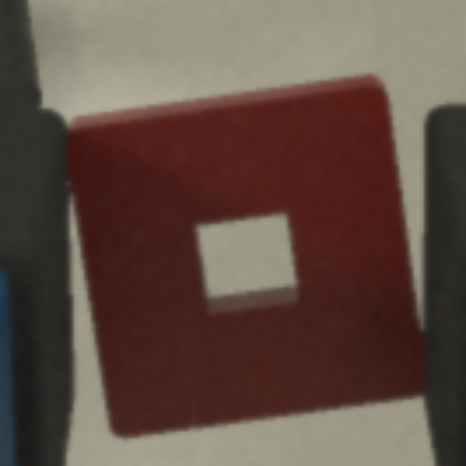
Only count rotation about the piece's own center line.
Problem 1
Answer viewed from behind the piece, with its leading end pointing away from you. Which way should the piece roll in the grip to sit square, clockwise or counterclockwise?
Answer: clockwise
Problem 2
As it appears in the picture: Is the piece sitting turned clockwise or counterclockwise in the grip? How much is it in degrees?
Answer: counterclockwise, 8°
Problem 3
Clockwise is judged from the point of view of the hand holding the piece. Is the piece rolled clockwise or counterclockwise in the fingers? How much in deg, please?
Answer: counterclockwise, 8°
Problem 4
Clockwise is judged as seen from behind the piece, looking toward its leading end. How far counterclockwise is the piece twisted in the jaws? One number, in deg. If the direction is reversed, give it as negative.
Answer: 8
